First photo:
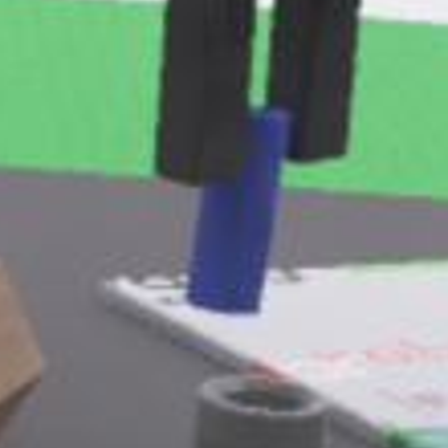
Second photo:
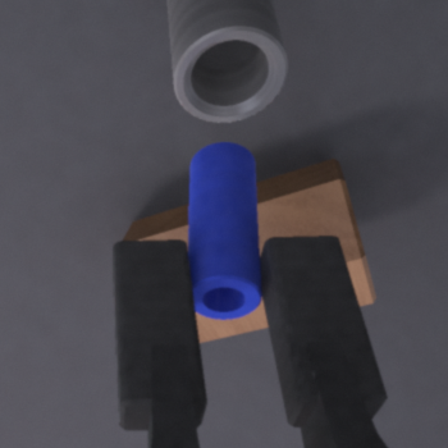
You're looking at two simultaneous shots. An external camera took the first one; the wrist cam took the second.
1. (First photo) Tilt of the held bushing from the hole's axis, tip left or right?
Left
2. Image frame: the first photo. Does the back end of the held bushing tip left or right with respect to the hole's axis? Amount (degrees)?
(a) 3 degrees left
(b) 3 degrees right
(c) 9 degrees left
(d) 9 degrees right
b
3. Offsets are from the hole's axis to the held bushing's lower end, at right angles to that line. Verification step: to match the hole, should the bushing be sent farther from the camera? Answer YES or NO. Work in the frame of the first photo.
NO
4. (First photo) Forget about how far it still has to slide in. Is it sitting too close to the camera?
No
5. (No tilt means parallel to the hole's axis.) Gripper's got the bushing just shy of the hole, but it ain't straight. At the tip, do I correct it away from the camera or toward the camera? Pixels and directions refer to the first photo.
Away
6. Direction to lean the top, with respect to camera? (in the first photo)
Toward the camera.
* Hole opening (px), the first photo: (264, 394)
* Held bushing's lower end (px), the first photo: (222, 307)
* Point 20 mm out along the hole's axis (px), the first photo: (281, 238)
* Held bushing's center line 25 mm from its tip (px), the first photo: (252, 109)
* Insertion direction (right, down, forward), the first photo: [-0.08, 0.94, 0.33]
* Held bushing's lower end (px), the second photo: (222, 166)
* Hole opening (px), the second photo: (230, 79)
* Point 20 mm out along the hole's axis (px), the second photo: (245, 173)
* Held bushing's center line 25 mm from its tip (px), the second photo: (223, 299)
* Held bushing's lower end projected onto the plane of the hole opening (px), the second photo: (217, 127)
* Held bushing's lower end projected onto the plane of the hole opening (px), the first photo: (214, 375)
